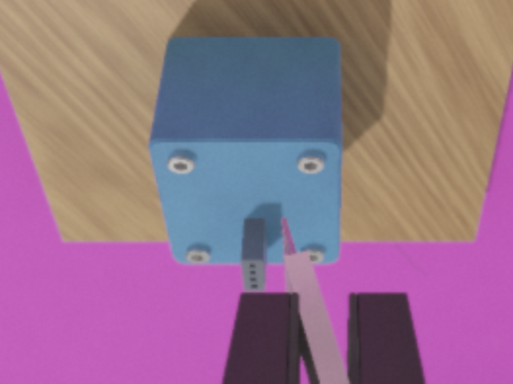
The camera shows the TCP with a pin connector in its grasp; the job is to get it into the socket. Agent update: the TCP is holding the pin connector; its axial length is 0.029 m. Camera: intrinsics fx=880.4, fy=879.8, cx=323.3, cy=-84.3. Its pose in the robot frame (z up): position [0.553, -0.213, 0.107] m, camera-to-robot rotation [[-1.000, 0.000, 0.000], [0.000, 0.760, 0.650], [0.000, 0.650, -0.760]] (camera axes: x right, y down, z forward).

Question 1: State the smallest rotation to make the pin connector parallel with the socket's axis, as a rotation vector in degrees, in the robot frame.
[-8, 16, 0]
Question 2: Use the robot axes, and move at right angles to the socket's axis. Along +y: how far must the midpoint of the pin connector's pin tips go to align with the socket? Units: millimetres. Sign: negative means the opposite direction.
31.7
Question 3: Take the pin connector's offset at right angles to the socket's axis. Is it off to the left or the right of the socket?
right
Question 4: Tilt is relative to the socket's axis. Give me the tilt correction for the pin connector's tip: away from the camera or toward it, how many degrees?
Toward the camera, 9°
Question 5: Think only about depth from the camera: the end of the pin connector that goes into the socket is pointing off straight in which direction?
Away from the camera
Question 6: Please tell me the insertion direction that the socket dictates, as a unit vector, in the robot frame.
[0.00, 0.00, -1.00]
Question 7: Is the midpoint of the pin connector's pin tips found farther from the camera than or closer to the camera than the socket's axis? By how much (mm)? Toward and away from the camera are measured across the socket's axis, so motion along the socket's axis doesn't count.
Closer, 32.1 mm
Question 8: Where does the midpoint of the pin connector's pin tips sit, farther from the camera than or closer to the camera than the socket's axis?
Closer
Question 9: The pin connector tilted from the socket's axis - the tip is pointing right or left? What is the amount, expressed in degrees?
Left, 15 degrees
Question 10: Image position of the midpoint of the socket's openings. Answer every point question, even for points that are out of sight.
(253, 276)
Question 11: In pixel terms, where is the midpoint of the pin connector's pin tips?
(284, 235)
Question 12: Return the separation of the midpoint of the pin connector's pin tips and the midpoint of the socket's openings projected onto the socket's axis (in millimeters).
9.7 mm
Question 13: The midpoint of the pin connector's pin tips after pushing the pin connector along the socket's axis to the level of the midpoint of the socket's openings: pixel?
(286, 180)
